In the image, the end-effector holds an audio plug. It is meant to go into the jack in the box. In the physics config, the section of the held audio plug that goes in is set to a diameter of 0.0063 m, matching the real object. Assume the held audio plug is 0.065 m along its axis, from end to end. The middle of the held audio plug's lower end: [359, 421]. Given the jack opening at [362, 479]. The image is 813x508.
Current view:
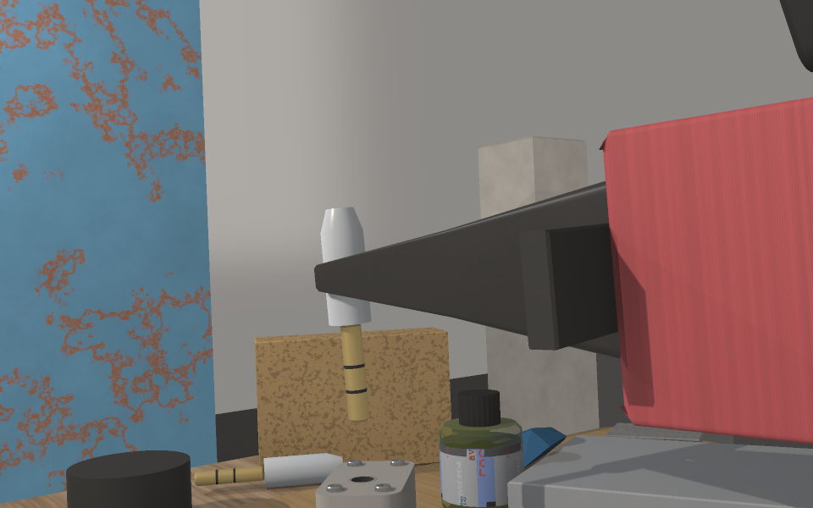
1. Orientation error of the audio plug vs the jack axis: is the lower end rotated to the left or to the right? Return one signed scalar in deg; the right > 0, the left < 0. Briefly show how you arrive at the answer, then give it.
Lower end at [359, 421]
50 mm back along its center line: [344, 257]
If it were straight, that would be at [352, 256]
The difference has a component of 8.3 px to the left
At about 3.31 px/mm, that's 8.3 / 3.31 = 2.5 mm
Its tail end leans asin(2.5 / 50) = 3° that way, so its lower end points to the right
Final answer: 3

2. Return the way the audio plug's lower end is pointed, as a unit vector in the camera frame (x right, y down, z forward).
[0.09, 1.00, 0.03]

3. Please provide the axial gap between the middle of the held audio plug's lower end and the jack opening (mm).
17.4

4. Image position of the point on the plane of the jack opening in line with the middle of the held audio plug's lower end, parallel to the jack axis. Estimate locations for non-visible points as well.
[361, 478]

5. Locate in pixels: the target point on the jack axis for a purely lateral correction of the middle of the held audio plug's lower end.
[360, 421]

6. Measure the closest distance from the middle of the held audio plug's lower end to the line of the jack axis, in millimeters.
1.1
